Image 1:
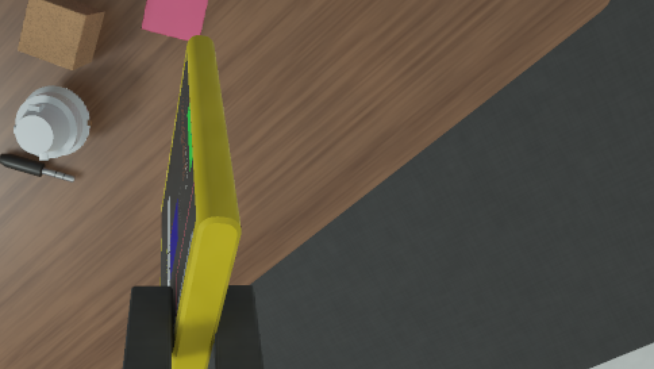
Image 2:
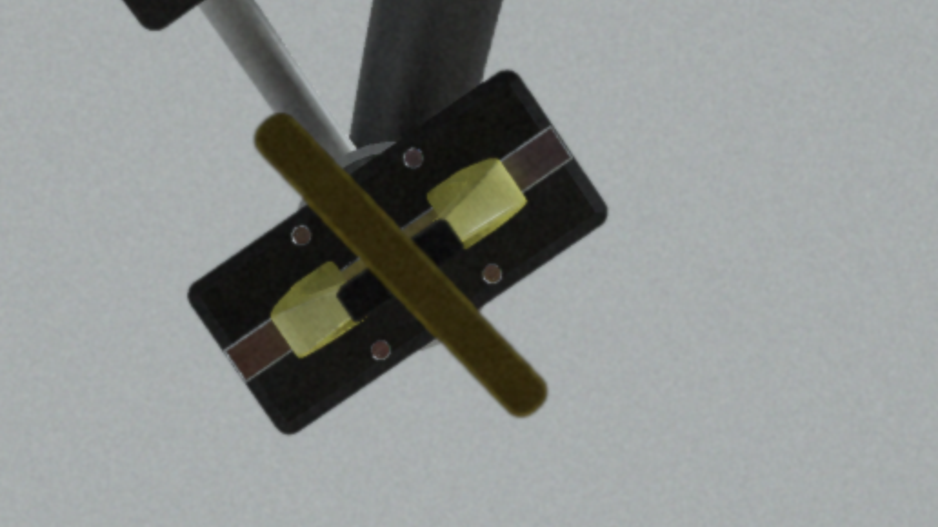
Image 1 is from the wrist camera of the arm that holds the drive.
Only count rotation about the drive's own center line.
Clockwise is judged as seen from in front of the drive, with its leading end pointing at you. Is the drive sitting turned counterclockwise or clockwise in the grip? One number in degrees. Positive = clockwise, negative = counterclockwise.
-9
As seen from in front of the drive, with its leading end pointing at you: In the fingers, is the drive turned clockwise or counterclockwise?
Counterclockwise
